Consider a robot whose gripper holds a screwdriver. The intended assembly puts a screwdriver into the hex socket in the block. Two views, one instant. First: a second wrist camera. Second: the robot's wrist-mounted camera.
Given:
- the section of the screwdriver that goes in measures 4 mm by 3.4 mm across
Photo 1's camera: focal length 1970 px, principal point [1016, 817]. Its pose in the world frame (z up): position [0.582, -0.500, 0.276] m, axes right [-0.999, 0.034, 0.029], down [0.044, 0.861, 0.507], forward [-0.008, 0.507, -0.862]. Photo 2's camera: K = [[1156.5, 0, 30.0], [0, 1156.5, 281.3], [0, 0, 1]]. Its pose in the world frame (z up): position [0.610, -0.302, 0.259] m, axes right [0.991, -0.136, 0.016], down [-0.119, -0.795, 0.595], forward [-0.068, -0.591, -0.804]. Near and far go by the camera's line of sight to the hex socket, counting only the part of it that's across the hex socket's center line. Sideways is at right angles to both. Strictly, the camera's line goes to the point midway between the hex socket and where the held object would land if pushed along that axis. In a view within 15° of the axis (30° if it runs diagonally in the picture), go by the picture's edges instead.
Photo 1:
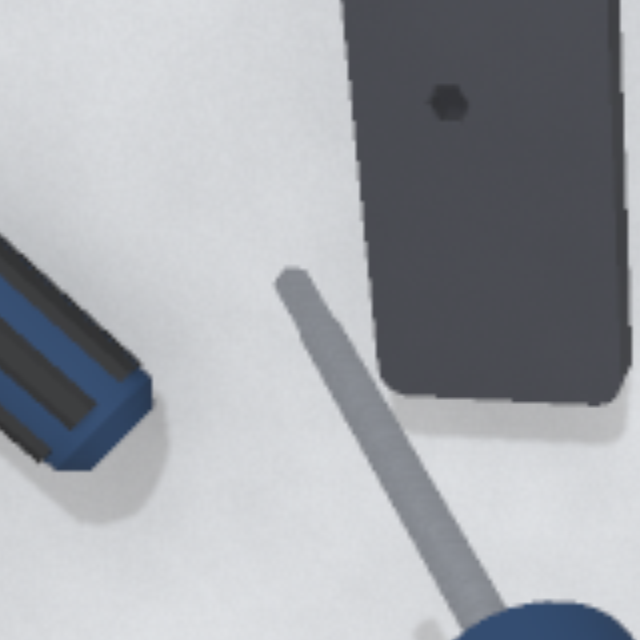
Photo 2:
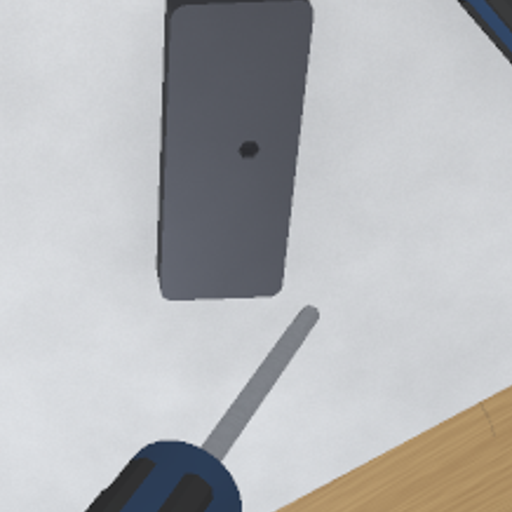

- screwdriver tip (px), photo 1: [293, 283]
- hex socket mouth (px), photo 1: [448, 104]
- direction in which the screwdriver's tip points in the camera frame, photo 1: [-0.49, -0.62, 0.61]
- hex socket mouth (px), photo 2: [249, 150]
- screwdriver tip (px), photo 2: [310, 313]
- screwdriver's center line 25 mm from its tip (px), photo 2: [272, 367]
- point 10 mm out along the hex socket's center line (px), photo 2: [256, 170]
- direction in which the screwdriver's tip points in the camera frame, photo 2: [0.47, -0.37, 0.80]
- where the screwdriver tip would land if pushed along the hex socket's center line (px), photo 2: [250, 137]
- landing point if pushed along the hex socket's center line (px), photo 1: [449, 133]
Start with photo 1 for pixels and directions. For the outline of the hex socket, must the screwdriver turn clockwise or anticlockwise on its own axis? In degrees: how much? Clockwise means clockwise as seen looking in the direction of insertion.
Hard to tell from this view: somewhere between 7° clockwise and 23° anticlockwise. I'd look again from closer, or from another side.
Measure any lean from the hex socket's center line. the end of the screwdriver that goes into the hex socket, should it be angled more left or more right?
right
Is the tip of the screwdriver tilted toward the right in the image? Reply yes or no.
no
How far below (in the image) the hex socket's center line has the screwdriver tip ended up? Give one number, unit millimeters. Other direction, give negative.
3.5
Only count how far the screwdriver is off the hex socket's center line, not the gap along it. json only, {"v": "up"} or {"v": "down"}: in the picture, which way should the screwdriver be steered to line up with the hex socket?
{"v": "up"}
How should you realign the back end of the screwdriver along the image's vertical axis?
Tilt it up
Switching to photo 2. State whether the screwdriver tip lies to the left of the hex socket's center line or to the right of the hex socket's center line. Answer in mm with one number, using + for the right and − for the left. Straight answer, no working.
1.3
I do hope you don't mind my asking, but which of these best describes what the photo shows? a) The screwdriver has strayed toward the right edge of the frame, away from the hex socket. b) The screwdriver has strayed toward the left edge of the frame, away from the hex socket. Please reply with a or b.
a
